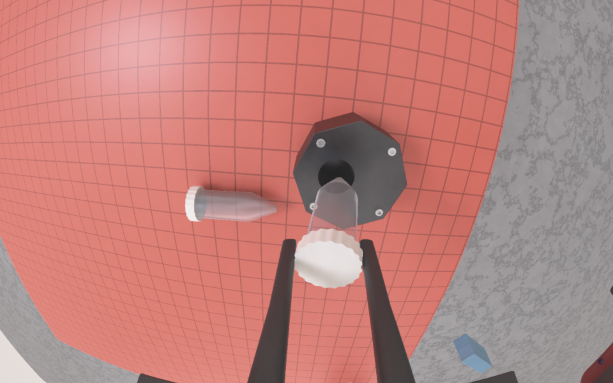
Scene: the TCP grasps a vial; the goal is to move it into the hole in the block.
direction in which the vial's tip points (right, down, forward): [0.15, -0.53, 0.83]
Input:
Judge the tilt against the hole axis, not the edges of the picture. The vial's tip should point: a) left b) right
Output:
a
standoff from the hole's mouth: 9.0 mm
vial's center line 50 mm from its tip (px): x=333, y=228
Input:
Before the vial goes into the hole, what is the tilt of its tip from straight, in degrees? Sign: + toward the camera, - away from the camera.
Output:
+6°
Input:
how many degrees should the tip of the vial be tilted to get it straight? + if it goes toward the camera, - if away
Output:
-6°
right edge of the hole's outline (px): x=354, y=173
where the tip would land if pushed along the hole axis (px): x=338, y=176
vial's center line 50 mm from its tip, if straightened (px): x=346, y=217
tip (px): x=339, y=181
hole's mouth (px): x=336, y=176
